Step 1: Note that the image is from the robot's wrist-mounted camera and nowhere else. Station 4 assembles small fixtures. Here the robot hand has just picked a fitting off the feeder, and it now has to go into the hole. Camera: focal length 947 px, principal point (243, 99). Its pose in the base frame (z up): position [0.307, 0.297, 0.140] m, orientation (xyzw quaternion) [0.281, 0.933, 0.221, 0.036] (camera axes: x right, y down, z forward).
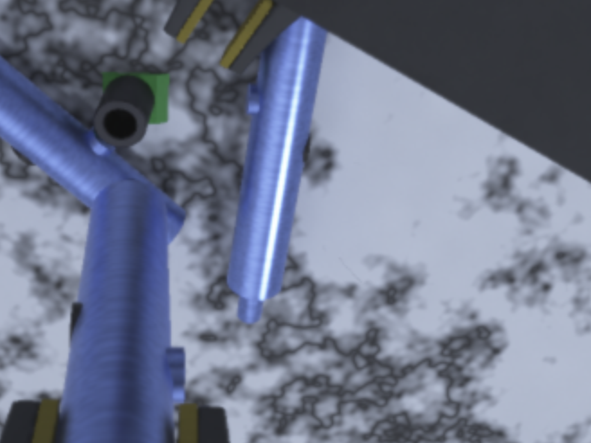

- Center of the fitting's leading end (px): (130, 192)
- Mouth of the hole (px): (119, 124)
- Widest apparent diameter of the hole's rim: 33 px
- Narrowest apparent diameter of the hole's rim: 29 px
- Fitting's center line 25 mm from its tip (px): (126, 255)
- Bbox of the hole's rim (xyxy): [103, 109, 136, 139]
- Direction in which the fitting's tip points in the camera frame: [-0.09, -0.30, 0.95]
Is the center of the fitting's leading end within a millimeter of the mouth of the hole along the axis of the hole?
No
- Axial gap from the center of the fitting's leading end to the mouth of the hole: 28 mm
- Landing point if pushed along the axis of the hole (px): (150, 124)
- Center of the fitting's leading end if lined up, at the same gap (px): (94, 192)
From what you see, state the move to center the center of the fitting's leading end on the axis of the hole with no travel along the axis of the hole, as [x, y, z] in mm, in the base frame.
[5.5, -3.3, -0.7]
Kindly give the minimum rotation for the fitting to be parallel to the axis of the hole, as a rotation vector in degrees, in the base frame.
[-2, 11, 1]
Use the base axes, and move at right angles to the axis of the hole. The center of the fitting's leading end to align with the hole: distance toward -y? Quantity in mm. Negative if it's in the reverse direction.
3
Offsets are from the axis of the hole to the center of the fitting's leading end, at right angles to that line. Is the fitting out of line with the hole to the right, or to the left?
right
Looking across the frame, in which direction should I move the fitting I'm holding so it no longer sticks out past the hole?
To the left.
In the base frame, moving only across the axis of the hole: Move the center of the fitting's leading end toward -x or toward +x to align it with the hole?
+x
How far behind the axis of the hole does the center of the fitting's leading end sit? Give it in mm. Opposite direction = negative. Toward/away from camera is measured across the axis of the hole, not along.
-2
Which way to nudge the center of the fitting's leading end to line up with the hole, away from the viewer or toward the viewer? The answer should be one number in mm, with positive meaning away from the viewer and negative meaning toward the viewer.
2
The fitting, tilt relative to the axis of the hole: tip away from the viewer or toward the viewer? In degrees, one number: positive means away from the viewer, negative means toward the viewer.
10
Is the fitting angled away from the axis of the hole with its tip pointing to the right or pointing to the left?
Left
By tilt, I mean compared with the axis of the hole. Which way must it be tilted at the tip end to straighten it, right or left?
right
